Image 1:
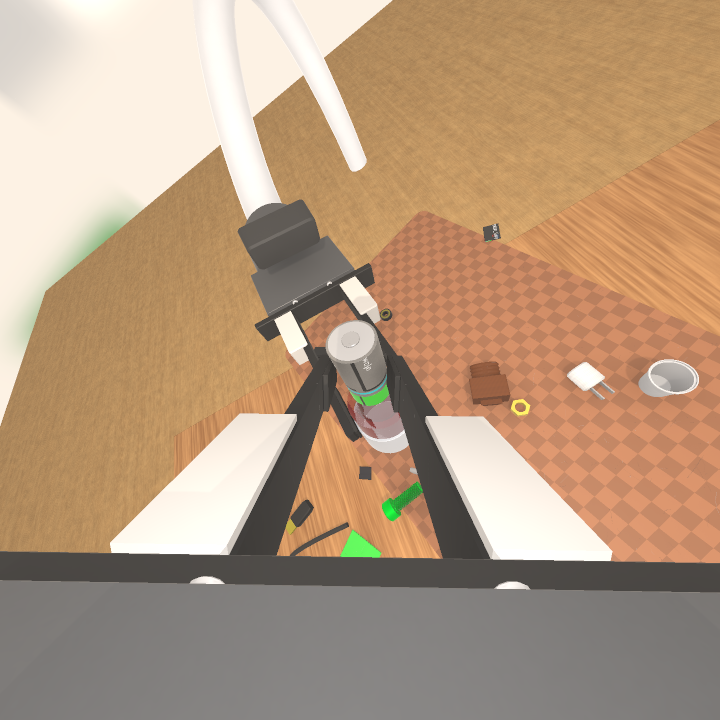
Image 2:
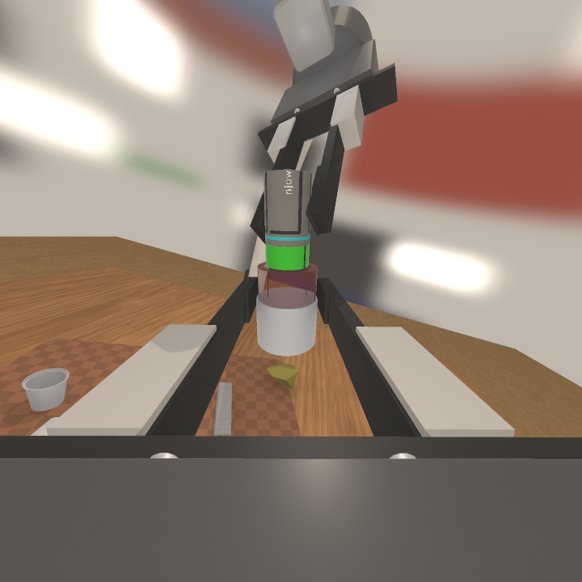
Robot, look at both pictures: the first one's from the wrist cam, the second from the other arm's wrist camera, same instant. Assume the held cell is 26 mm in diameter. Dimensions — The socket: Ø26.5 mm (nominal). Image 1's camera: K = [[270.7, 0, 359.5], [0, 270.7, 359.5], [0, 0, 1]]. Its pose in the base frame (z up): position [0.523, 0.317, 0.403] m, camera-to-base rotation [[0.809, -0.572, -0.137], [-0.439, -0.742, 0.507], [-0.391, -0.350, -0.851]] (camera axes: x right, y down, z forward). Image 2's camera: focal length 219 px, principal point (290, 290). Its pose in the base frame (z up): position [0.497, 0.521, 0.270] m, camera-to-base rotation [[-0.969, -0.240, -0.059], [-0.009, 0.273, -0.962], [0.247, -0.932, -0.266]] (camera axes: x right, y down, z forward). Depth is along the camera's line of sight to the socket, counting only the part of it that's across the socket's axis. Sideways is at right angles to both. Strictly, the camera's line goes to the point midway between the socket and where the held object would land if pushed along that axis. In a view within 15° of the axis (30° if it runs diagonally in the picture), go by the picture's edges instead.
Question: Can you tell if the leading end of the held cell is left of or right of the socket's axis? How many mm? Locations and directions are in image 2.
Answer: left, 0.2 mm
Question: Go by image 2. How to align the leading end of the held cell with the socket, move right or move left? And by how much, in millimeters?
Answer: right, 0.2 mm
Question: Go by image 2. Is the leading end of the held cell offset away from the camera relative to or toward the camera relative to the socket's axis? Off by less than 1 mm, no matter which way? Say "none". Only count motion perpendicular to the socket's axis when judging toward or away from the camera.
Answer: toward
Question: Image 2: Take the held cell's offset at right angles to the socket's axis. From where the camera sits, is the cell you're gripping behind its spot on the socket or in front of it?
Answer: In front
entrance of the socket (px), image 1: (377, 398)
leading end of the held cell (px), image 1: (370, 386)
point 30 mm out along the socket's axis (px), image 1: (367, 375)
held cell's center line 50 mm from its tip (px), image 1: (350, 340)
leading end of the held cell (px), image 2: (287, 265)
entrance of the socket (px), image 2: (287, 266)
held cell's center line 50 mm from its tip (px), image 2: (288, 173)
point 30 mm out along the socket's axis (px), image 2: (288, 217)
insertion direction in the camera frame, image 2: [-0.02, 0.94, 0.34]
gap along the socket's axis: 2.5 mm
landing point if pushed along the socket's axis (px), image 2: (287, 269)
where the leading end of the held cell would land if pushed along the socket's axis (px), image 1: (371, 388)
